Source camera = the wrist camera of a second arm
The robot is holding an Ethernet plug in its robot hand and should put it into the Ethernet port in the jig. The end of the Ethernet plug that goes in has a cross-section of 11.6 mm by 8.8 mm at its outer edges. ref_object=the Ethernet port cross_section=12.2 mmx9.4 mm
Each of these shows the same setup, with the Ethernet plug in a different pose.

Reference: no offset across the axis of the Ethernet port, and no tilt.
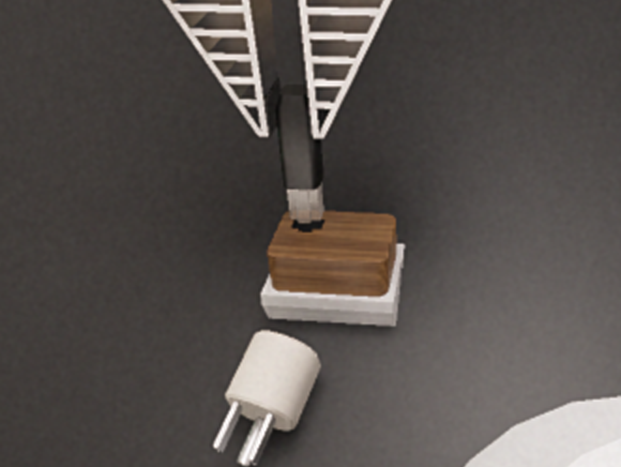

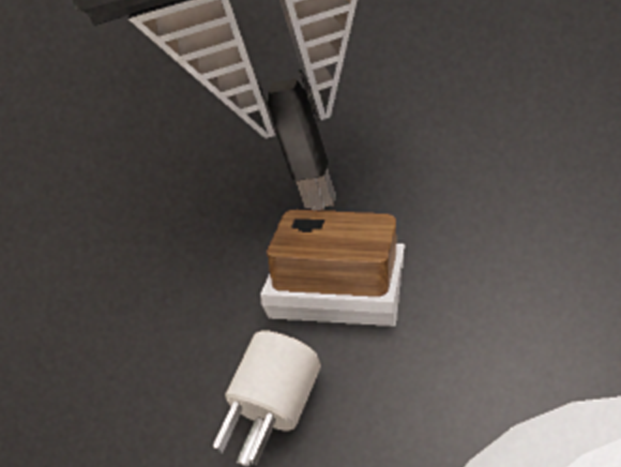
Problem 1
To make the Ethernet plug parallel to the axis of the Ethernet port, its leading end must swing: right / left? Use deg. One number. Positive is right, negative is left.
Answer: -11.5
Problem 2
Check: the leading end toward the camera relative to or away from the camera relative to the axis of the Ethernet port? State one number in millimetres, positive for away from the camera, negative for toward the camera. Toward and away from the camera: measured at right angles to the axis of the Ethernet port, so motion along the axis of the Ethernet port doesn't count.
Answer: 12.7
